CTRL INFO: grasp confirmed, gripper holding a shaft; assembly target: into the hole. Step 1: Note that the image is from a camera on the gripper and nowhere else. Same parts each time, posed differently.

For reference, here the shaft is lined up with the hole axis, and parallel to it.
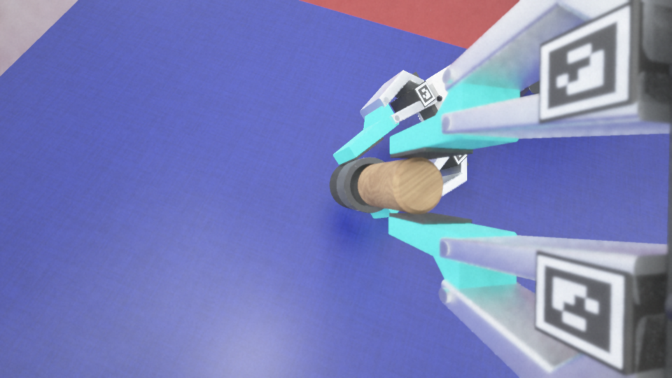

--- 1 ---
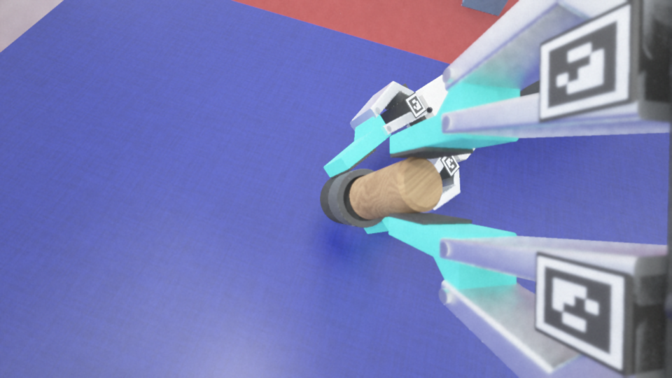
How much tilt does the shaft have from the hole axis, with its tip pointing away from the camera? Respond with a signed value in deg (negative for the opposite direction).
-7
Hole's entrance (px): x=365, y=198
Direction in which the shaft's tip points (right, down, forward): [-0.41, 0.17, 0.90]
